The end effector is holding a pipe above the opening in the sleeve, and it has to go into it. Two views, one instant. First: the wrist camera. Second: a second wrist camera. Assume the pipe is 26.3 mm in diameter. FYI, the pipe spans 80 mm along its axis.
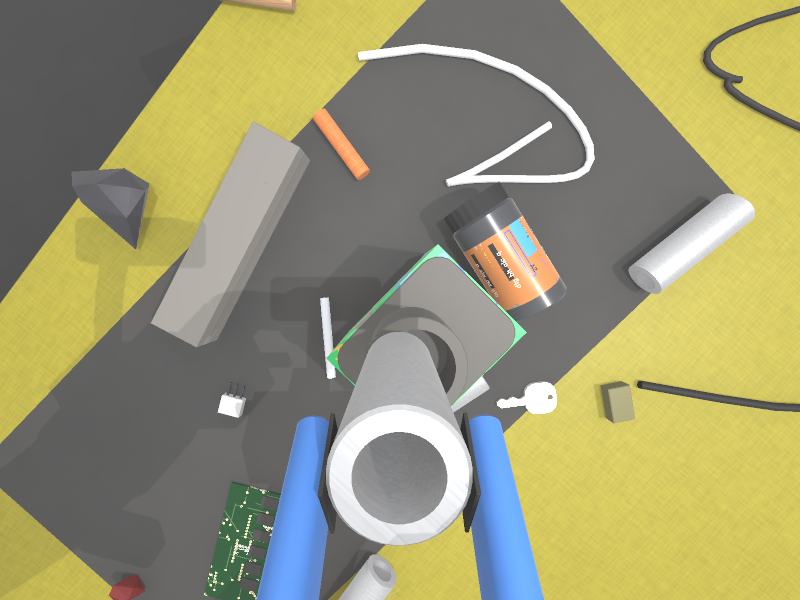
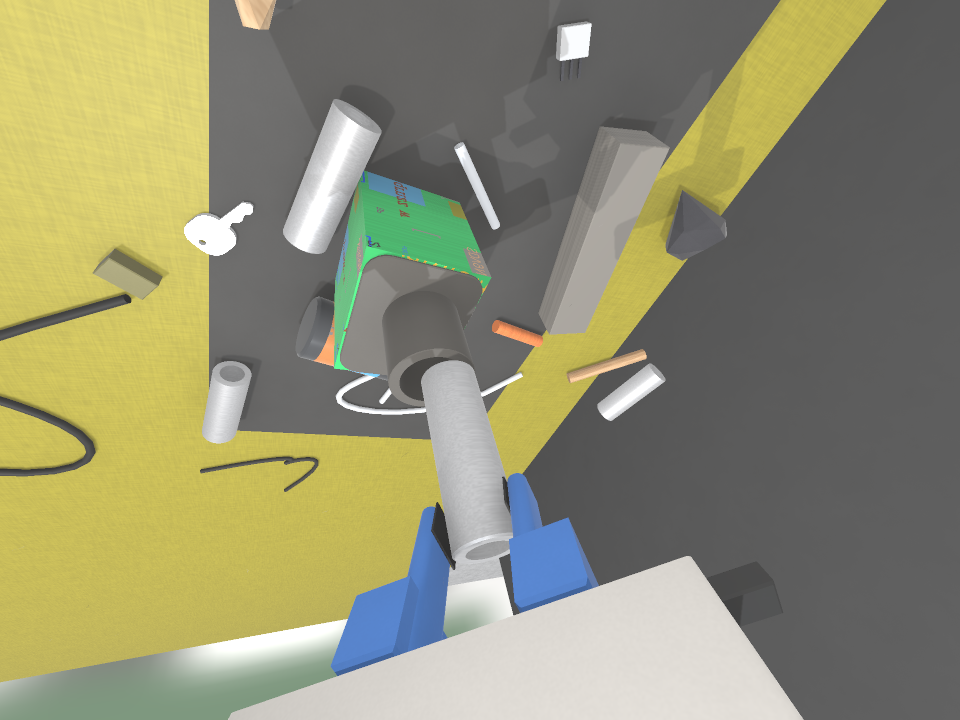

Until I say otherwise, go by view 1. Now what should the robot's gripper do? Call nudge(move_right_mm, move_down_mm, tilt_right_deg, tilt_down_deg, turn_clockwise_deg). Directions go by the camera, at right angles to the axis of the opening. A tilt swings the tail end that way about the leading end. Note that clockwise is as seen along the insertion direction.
nudge(6.9, 2.2, 0, 0, 0)
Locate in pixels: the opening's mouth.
[416, 368]
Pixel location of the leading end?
[398, 364]
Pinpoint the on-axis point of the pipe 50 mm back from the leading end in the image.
[399, 412]
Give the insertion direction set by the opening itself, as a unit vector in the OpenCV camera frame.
[0.00, -0.07, 1.00]
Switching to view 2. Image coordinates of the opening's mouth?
[433, 380]
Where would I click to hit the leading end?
[448, 379]
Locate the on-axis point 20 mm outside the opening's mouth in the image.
[439, 413]
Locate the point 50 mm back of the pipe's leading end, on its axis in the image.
[470, 472]
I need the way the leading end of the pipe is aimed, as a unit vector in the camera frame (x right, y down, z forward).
[-0.23, -0.73, 0.65]
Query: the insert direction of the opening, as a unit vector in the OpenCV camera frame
[-0.23, -0.73, 0.65]
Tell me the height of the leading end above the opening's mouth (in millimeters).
1 mm
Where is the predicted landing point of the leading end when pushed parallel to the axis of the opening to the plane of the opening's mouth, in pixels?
[447, 377]
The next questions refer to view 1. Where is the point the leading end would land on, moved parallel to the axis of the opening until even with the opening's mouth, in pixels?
[398, 363]
